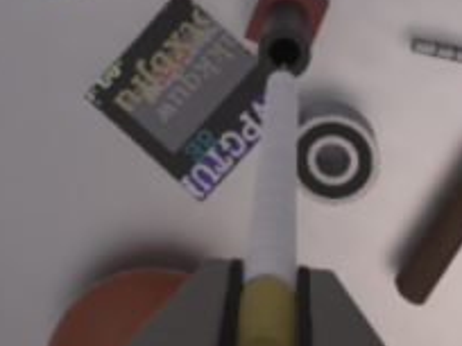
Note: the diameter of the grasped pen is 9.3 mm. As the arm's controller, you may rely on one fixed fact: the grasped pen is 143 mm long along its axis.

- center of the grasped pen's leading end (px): (283, 66)
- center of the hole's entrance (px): (284, 53)
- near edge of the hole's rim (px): (285, 39)
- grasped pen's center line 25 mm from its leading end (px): (281, 91)
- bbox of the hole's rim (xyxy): [269, 38, 299, 68]
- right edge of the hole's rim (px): (299, 55)
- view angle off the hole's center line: 16.2 degrees
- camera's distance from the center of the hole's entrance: 28.1 cm
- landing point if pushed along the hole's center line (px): (284, 52)
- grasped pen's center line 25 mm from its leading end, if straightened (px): (281, 91)
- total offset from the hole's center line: 1 mm
